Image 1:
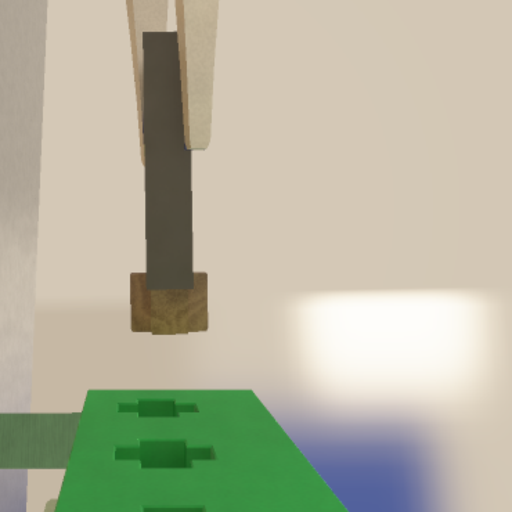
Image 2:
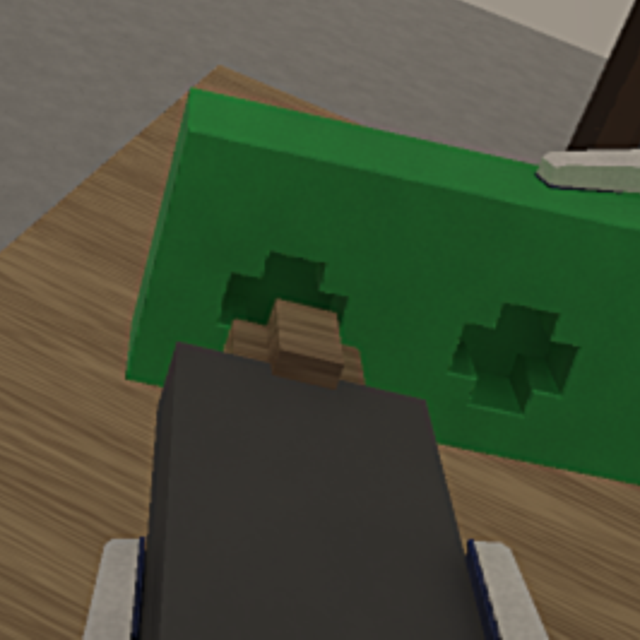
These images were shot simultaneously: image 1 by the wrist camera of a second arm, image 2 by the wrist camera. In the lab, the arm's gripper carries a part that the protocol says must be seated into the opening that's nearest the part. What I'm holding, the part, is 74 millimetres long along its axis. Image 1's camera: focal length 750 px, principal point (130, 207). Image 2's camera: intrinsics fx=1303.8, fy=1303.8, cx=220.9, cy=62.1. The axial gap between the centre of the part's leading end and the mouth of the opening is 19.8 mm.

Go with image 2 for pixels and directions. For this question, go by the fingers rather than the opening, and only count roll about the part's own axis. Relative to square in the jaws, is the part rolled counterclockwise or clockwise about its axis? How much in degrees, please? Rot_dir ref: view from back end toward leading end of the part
Clockwise, 15°
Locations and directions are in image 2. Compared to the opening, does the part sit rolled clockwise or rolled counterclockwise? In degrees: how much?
Clockwise, 2°
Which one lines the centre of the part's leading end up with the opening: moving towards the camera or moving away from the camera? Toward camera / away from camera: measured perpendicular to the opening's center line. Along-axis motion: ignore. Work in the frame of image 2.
Away
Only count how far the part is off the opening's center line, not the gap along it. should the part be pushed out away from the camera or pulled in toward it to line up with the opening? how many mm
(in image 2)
pushed out away from the camera, 3 mm
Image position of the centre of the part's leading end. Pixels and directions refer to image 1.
(169, 329)
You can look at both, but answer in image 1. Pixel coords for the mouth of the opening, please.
(157, 407)
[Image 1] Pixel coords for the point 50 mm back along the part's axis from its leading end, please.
(166, 139)
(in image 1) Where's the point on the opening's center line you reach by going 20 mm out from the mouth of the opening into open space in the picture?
(156, 329)
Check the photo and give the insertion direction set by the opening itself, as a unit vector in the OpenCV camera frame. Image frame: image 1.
[0.00, 1.00, -0.04]
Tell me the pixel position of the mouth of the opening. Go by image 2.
(282, 311)
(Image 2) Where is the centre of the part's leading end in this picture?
(287, 357)
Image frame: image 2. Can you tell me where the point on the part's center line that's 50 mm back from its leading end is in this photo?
(308, 594)
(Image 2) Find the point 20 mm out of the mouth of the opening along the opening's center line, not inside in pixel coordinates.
(289, 377)
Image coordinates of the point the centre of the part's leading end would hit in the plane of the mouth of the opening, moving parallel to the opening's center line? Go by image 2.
(281, 293)
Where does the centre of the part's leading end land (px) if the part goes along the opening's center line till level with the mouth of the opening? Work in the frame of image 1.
(169, 406)
